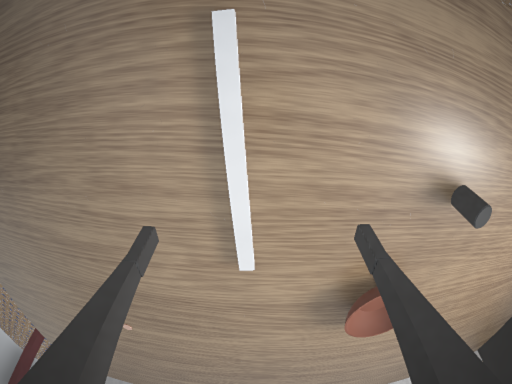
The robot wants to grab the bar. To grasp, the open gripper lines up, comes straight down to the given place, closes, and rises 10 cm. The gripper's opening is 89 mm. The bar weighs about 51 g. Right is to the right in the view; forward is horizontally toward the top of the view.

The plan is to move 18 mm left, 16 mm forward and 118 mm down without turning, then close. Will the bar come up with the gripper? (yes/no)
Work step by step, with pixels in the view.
Open fingertips: (182, 130) and (287, 128)
Their height above the table: 8 mm
Way in: clear.
The fingers overlap it by 5 mm from their tips.
Width at the pads: 16 mm
Once gripped, the pads press on it head-on.
Weight: about 51 g
Center of mass: (236, 162), 31 mm horizontally from the middle of where it's gripped
The pads can hold that.
Answer: yes

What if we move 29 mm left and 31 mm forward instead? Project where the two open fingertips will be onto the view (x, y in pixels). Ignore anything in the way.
(86, 173) and (299, 167)

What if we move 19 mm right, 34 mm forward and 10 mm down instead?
(193, 151) and (399, 153)

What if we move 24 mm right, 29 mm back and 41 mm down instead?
(223, 230) and (358, 227)

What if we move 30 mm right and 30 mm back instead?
(227, 281) and (389, 271)

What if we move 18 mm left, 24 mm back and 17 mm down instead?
(148, 247) and (305, 248)

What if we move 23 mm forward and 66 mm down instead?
(185, 140) and (325, 139)

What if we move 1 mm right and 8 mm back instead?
(162, 246) and (352, 244)
